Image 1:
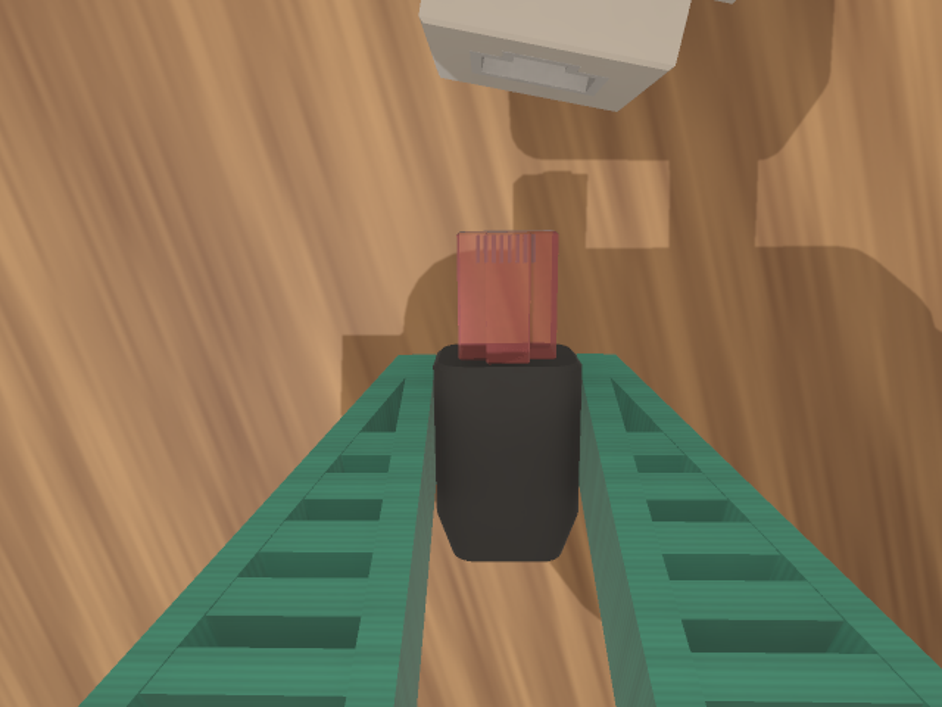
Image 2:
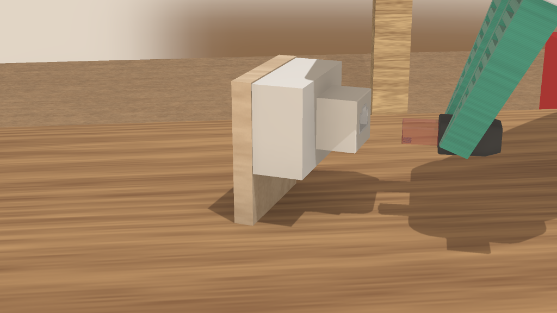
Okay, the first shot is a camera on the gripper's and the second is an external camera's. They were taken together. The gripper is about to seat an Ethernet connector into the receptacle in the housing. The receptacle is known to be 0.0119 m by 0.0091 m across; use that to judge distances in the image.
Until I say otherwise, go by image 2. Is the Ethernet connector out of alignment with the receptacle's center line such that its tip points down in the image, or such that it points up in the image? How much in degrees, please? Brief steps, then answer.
Tip at (402, 132)
30 mm back along its center line: (475, 135)
If it were straight, that would be at (474, 139)
The difference has a component of 4.3 px up in the image
At about 2.42 px/mm, that's 4.3 / 2.42 = 1.8 mm
Its back end leans asin(1.8 / 30) = 3° that way, so its tip points down in the image
Answer: 3° down
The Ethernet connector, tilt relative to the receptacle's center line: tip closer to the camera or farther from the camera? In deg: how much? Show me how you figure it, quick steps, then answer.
If it were straight, the Ethernet connector would be seen about 78° from end-on
It's seen about 89° from end-on
Its back end leans 89 - 78 = 11° farther from the camera, so its tip points closer to the camera
Answer: 11° closer
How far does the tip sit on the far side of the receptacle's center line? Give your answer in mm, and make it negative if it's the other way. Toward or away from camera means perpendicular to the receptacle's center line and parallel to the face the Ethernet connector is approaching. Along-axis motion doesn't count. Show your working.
Image 2: tip at (402, 132), receptacle at (363, 120)
Image 1: tip at (506, 231), receptacle at (536, 74)
Let g be the gap along the axis, d the offset away from image 2's camera, and s the offset downward in image 2
s ≈ 3.4 mm
In image 2 it looks 16.6 mm out along the axis: 0.97 g + 0.25 d = 16.6
In image 1 it looks 0.1 mm across the axis (right is positive): 0.94 d - 0.33 s = 0.1
Solving: g = 16.8 mm, d = 1.3 mm
Answer: +1.3
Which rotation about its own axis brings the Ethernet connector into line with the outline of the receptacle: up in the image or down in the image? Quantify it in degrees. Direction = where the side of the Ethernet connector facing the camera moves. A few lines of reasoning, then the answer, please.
Across its tip, its midline runs from (401, 142) to (402, 122)
Matched to the receptacle, that would run from (401, 142) to (402, 122)
So it's rolled about 0°
Answer: 0°
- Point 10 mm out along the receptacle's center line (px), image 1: (517, 170)
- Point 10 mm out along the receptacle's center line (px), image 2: (386, 122)
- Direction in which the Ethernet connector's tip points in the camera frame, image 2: [-0.99, -0.05, 0.16]
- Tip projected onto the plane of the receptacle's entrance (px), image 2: (363, 128)
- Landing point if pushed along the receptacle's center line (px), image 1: (535, 82)
